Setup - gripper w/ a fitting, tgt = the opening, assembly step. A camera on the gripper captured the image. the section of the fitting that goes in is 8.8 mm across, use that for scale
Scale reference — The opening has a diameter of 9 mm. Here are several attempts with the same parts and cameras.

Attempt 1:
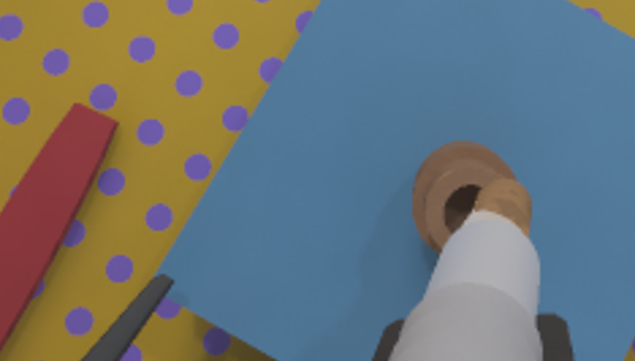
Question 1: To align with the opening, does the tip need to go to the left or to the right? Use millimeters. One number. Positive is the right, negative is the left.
-4
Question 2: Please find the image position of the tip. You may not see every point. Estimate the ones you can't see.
[503, 206]
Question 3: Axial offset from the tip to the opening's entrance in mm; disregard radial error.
Can't tell exactly from nearly end-on: about 2 to 21 mm. A look from the side would settle it.

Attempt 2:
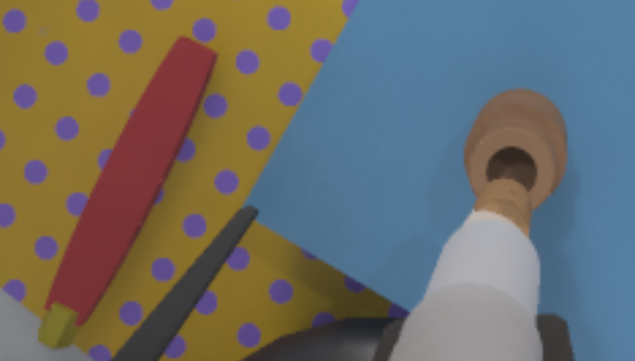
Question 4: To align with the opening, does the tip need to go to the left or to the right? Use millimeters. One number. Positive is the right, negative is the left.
0
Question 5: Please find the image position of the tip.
[503, 206]
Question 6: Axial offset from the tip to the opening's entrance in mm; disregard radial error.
Can't tell exactly from nearly end-on: about 12 to 31 mm. A look from the side would settle it.

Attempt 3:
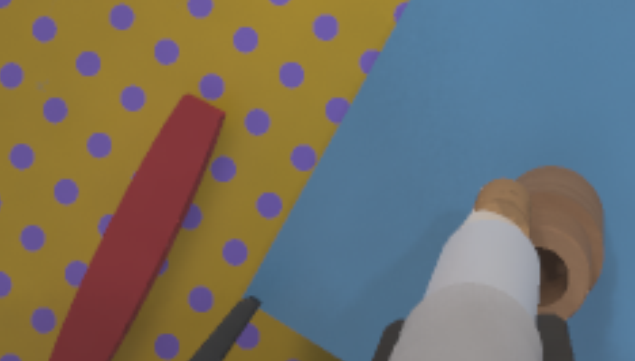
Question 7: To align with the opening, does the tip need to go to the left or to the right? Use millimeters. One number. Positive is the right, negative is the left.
8
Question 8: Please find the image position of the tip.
[503, 206]
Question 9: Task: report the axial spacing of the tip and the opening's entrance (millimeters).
0 mm

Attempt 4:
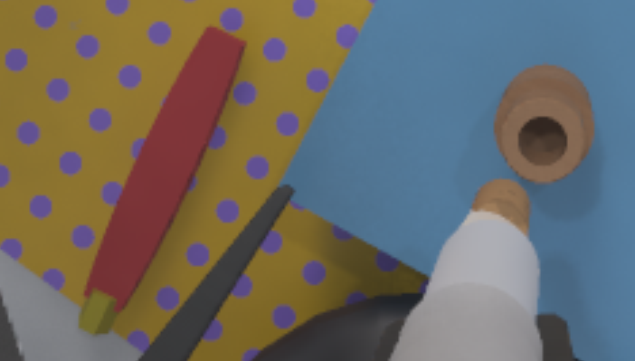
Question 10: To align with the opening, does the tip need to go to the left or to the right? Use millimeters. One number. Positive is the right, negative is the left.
6
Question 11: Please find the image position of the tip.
[502, 206]
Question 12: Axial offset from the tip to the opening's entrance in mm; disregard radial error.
Can't tell exactly from nearly end-on: about 17 to 37 mm. A look from the side would settle it.

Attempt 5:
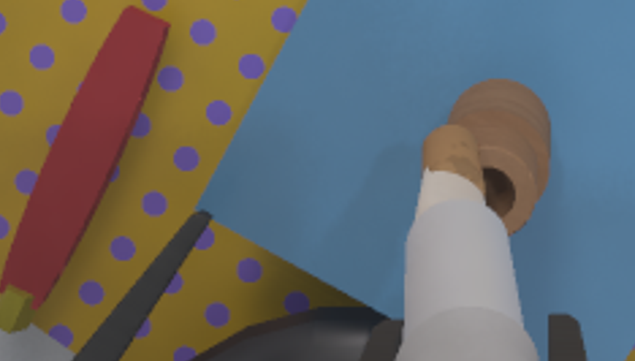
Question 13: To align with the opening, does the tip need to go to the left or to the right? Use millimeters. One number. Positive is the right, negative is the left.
7
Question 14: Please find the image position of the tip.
[450, 150]
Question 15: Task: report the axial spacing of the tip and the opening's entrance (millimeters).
3 mm

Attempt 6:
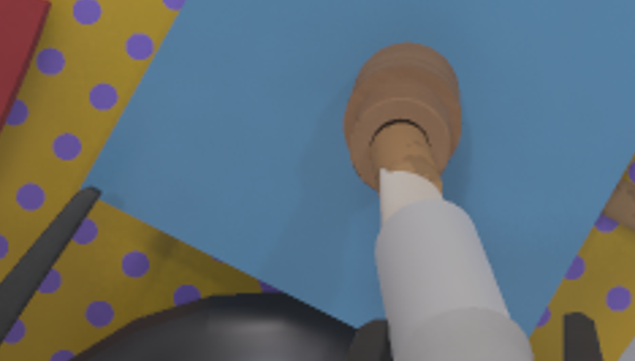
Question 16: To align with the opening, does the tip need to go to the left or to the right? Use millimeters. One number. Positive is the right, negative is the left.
0
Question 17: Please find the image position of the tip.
[399, 149]
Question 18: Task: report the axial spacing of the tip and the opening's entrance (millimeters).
1 mm
